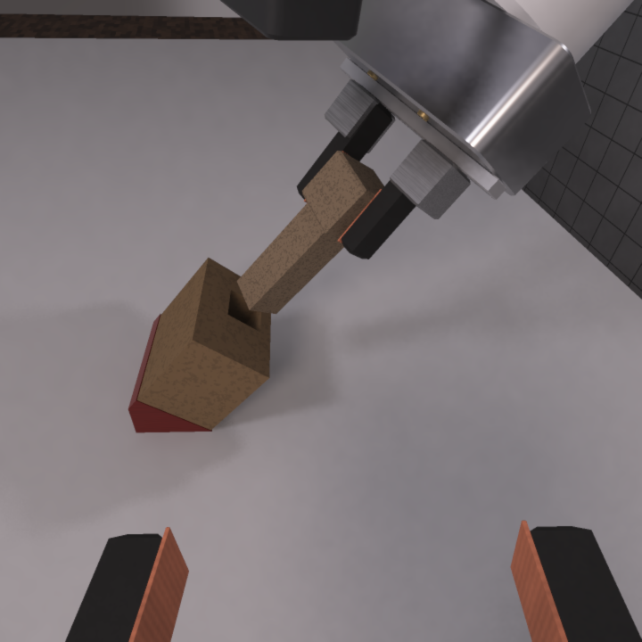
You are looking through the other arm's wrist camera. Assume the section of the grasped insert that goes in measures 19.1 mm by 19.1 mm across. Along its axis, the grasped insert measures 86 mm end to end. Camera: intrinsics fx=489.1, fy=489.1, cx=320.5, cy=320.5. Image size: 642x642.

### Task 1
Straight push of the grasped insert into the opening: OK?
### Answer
Not yet. Roll the grasped insert 28° clockwise, as seen from its rear end. Then guide it straight in.
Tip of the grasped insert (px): [256, 297]
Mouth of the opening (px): [245, 310]
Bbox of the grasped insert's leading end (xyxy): [236, 281, 276, 314]
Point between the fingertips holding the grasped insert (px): [329, 224]
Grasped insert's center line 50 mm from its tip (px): [318, 233]
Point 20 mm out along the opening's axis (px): [267, 287]
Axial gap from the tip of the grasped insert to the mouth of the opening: 10.6 mm
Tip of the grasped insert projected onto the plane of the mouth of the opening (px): [245, 309]
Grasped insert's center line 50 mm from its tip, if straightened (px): [318, 233]
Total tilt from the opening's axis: 0°
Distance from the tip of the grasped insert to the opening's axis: 0.5 mm
